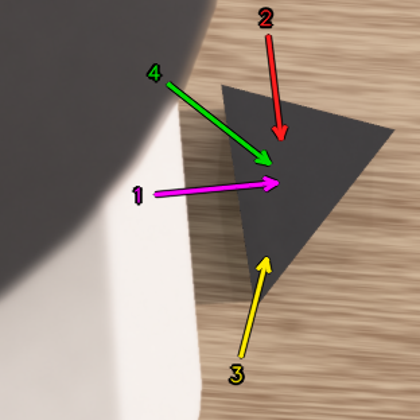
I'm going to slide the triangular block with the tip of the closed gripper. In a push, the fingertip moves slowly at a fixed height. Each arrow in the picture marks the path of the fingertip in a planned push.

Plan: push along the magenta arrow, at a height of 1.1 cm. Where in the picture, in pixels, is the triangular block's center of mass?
(287, 179)

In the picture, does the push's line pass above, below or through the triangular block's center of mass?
Through it

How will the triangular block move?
It slides along with almost no turn.
